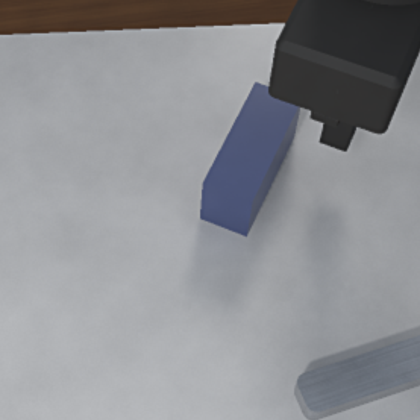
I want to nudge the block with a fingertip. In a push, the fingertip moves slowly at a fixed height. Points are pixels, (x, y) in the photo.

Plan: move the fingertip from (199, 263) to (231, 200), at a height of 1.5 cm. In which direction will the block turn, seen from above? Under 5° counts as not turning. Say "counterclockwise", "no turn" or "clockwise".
no turn
